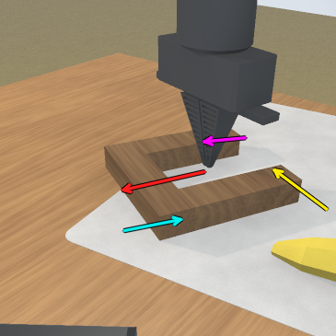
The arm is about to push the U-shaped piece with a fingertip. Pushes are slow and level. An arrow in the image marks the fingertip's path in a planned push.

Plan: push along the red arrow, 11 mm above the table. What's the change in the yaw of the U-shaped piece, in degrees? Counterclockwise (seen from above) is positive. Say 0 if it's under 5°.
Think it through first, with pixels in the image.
The push goes from [204, 171] to [123, 190].
In the image, it goes mostly left.
The center of mass is at [187, 175].
The push's line passes through the center of mass.
Pushing left, through the center of mass, slides it with almost no turn.
Answer: 0
